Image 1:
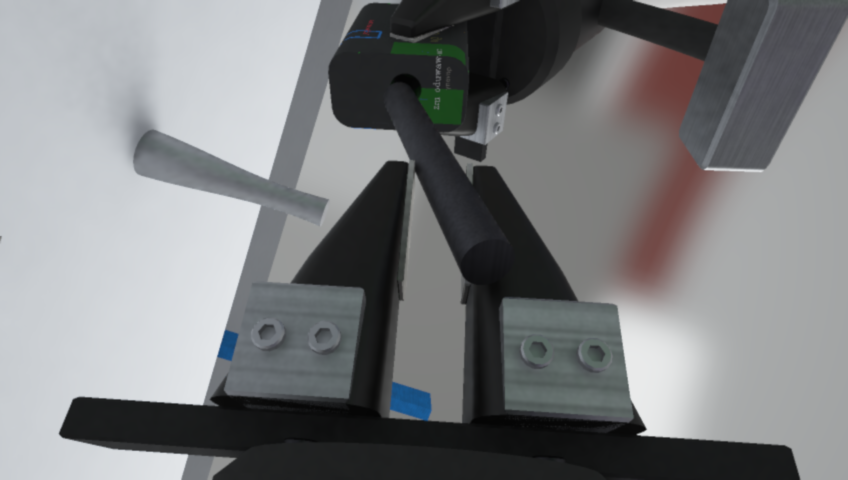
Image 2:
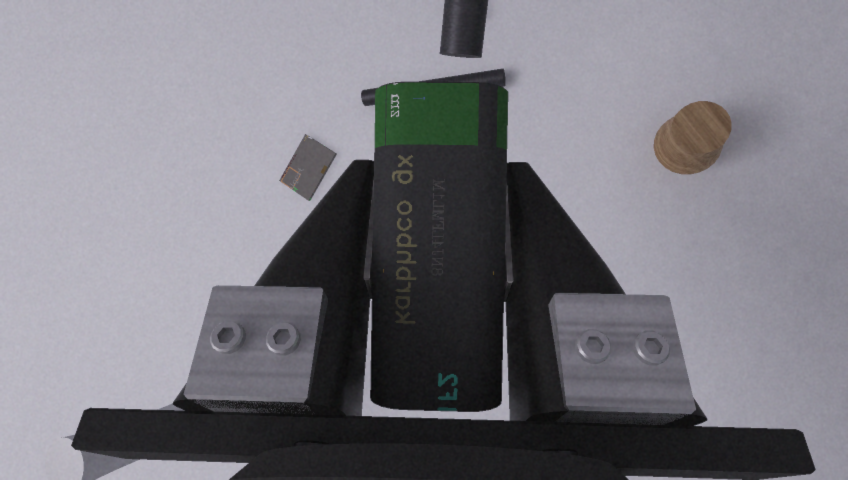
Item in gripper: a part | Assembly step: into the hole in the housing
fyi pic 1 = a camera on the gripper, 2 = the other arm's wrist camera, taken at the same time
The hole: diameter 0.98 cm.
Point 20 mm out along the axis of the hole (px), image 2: (451, 13)
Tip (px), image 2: (460, 55)
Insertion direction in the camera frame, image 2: [-0.02, 1.00, 0.02]
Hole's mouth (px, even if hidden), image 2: (449, 109)
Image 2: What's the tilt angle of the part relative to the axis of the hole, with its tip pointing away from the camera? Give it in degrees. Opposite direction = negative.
16
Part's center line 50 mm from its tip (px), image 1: (442, 179)
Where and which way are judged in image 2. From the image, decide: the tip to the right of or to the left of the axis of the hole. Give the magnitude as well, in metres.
Right, 0.0020 m
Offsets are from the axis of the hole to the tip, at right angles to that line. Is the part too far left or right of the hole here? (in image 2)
right
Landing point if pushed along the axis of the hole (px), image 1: (402, 82)
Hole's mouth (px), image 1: (405, 89)
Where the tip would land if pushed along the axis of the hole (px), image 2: (459, 110)
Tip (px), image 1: (398, 98)
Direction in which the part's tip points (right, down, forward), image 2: [-0.09, 0.95, 0.29]
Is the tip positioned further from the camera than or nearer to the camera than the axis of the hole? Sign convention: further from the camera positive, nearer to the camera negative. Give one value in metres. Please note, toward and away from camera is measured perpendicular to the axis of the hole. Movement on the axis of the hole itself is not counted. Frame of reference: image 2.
0.0010
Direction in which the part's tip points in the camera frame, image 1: [-0.22, -0.56, 0.80]
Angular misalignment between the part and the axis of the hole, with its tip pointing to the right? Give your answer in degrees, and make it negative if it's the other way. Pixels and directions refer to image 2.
-5
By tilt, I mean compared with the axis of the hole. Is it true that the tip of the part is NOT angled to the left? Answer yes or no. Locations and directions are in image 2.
no
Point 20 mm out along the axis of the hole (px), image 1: (399, 117)
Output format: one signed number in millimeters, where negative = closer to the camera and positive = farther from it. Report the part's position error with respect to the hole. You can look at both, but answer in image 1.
-1.8
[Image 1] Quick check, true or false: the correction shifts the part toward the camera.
False
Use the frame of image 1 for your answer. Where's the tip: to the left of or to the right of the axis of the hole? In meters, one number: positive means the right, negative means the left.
-0.0014
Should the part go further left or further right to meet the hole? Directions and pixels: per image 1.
right
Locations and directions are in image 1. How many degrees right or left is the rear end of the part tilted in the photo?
14° right.
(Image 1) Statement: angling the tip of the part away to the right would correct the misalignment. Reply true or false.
true
